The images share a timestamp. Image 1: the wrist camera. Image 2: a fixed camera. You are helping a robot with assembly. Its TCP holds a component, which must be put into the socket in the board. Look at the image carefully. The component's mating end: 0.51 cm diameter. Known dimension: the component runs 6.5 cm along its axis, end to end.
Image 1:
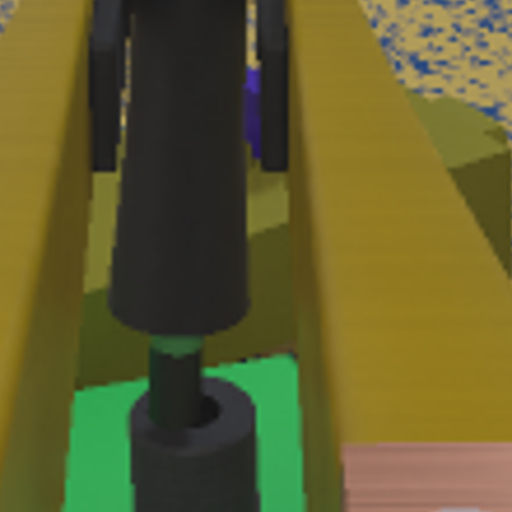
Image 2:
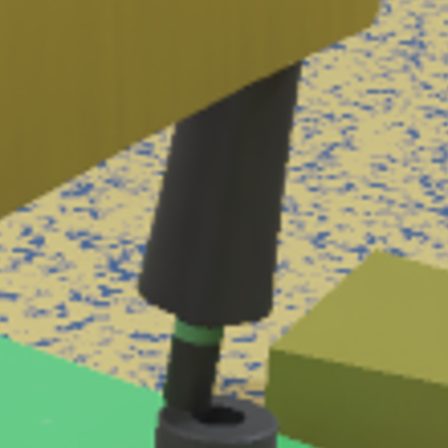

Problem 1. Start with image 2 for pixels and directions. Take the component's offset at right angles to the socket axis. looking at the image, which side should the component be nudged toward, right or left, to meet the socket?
right

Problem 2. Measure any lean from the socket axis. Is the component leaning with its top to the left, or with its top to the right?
Top to the right

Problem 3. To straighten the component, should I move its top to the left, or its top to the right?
Top to the left

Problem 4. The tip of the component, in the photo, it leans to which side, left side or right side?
left
